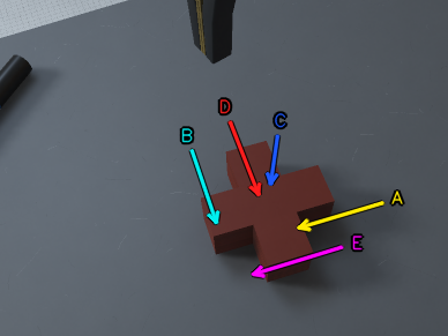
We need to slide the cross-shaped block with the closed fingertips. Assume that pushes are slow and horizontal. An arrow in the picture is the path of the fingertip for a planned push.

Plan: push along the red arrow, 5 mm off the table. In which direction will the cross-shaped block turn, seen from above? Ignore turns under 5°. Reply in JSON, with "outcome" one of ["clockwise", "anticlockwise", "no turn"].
{"outcome": "no turn"}
